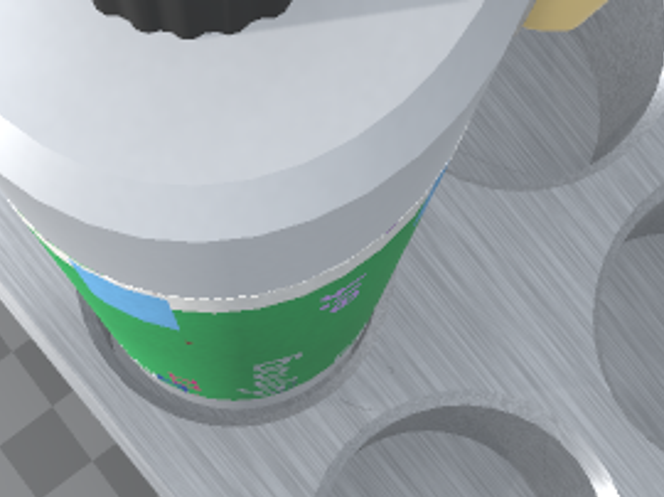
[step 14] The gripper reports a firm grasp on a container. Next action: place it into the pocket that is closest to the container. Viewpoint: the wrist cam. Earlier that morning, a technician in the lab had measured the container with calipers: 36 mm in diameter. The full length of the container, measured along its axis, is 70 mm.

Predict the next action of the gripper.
Swing the container's tail end 3° right and 4° farther from the camera, pivoting on its lower end. Move the container 1.6 mm farther from the camera. Then guide it straight in.
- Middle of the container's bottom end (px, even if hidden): (239, 272)
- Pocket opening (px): (234, 265)
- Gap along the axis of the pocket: 1.6 mm
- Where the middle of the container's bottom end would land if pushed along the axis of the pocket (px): (238, 277)
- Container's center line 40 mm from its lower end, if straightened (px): (251, 35)
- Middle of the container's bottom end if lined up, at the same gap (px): (234, 260)
